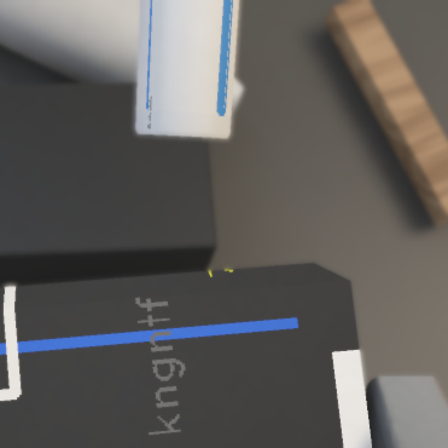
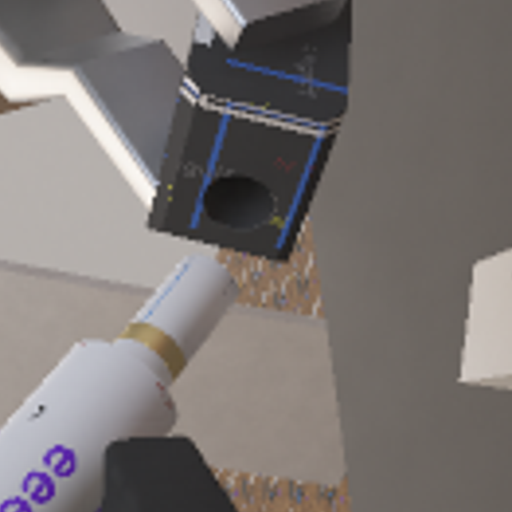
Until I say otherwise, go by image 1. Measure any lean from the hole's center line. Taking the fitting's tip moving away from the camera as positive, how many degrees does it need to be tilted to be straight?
-21°
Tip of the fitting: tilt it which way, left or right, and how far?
9° to the right
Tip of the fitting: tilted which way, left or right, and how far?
9° to the left
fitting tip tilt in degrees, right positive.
-9
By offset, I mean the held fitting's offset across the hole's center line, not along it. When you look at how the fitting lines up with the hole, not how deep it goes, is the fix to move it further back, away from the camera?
Yes
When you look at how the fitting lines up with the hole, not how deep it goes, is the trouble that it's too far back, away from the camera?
No
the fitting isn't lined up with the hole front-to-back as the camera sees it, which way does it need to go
back, away from the camera
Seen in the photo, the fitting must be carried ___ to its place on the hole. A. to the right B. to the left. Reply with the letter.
B
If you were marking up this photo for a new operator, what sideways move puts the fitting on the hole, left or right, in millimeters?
Left, 0.7 mm
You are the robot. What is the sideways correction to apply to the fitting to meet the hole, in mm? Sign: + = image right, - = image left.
-0.7 mm
